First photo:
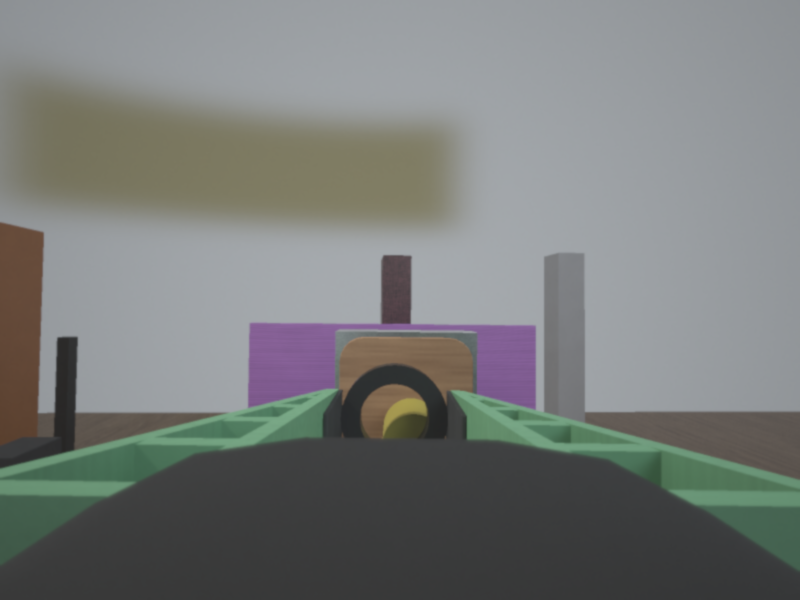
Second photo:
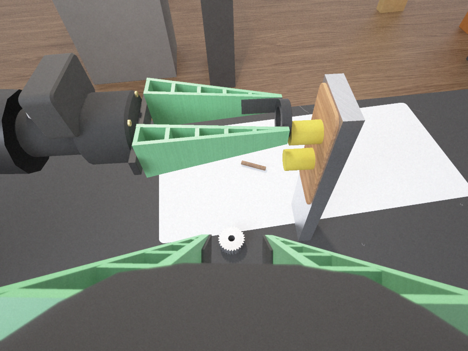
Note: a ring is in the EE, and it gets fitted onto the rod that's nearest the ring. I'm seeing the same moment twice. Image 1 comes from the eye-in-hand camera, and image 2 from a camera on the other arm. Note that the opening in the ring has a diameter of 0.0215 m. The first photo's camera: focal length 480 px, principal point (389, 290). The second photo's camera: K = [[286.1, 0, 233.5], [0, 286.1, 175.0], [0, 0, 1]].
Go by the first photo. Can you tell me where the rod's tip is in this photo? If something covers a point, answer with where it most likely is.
(413, 446)
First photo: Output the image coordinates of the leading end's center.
(394, 414)
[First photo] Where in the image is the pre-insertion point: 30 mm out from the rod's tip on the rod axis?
(418, 478)
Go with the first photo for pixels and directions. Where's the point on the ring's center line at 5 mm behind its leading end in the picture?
(394, 417)
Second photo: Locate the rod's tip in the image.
(289, 133)
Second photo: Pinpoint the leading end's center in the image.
(287, 118)
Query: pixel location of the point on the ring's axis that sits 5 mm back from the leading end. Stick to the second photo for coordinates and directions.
(281, 119)
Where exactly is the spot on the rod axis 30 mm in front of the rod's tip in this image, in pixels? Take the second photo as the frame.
(254, 135)
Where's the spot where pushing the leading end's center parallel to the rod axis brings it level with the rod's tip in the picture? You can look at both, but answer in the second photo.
(289, 118)
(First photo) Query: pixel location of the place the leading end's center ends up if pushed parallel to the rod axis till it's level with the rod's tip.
(394, 413)
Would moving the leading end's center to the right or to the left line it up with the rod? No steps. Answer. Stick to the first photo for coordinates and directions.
right
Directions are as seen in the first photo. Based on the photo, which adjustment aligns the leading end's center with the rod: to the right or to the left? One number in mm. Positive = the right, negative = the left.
6.6
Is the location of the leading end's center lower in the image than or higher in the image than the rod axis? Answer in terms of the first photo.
higher
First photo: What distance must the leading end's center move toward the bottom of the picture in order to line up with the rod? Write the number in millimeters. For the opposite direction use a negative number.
10.8
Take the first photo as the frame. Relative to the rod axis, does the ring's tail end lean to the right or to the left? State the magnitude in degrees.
right, 0.9°
